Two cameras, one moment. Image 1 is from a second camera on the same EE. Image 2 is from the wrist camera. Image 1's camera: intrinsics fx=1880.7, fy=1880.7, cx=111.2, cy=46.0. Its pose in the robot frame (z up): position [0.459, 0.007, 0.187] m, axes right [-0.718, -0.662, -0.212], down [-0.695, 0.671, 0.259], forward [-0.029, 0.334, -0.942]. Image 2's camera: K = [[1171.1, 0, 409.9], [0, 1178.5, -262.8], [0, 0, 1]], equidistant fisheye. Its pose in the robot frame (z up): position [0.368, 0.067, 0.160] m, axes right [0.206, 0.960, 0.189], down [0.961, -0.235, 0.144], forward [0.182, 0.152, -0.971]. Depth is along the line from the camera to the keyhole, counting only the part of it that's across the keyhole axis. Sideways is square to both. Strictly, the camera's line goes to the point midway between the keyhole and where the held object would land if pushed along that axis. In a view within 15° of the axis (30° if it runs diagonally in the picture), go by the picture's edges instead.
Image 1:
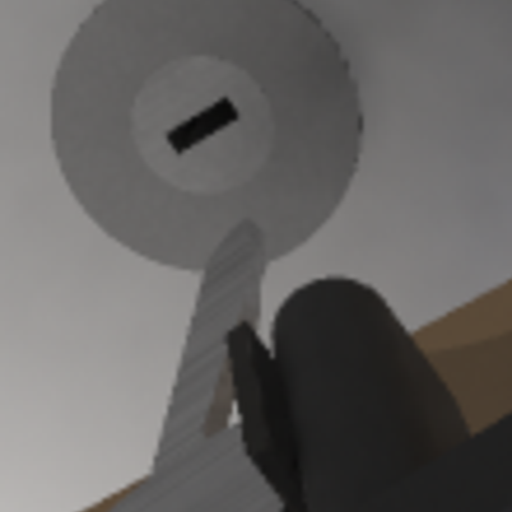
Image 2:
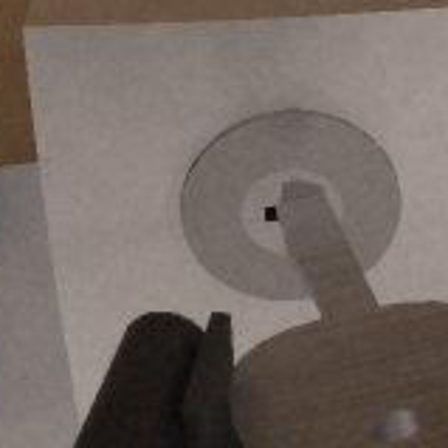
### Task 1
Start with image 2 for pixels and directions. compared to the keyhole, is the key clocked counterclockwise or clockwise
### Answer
counterclockwise

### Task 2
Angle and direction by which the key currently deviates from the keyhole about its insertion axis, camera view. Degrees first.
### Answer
7° counterclockwise

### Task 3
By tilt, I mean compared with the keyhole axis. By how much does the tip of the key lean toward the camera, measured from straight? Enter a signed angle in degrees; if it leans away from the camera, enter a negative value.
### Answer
-7°

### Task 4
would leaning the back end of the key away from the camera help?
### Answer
yes

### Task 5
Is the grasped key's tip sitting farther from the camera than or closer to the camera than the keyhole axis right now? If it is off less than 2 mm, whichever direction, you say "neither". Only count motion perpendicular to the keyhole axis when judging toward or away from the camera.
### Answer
closer

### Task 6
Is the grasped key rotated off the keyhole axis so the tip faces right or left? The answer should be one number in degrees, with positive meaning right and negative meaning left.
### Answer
-4

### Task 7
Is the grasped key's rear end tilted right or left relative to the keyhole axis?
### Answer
right

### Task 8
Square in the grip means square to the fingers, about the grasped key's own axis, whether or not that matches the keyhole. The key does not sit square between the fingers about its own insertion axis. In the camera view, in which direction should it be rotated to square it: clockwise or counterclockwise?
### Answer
Clockwise

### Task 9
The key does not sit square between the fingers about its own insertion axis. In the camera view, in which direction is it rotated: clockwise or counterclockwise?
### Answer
Counterclockwise
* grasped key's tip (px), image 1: [247, 231]
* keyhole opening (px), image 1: [202, 125]
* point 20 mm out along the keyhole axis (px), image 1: [157, 205]
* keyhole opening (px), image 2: [292, 212]
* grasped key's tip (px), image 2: [290, 188]
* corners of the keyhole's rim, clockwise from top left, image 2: [264, 206], [318, 202], [319, 217], [265, 221]
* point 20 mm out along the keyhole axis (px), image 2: [311, 307]
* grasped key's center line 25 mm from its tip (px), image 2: [331, 287]
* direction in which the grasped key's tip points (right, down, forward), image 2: [-0.24, -0.01, 0.97]
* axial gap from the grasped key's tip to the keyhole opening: 7.9 mm
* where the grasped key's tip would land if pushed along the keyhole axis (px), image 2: [284, 155]
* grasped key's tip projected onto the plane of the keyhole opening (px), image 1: [260, 198]
